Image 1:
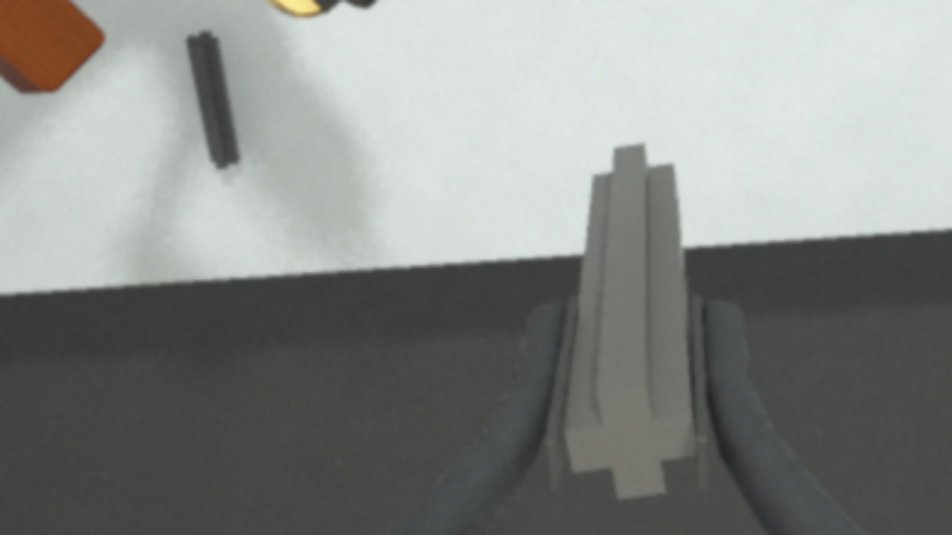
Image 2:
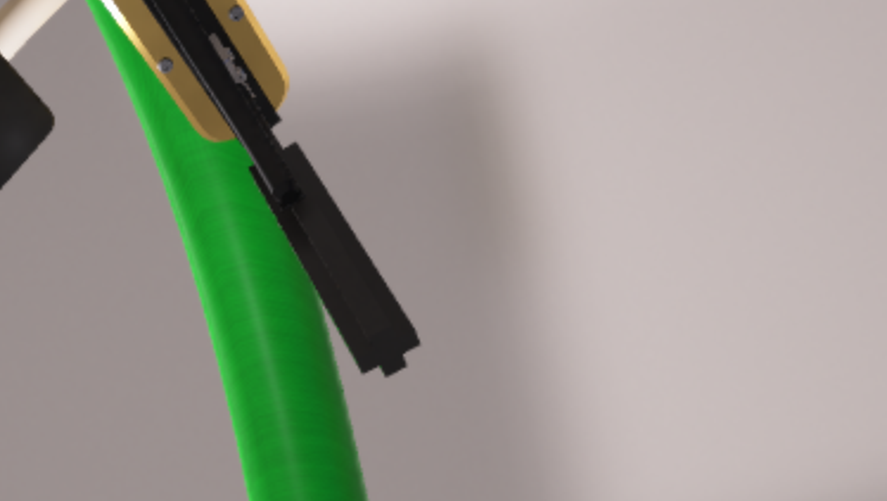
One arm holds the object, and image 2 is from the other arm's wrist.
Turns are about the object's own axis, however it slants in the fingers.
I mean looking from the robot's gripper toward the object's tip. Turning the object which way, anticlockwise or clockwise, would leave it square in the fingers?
Clockwise
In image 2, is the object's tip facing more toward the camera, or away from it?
Toward
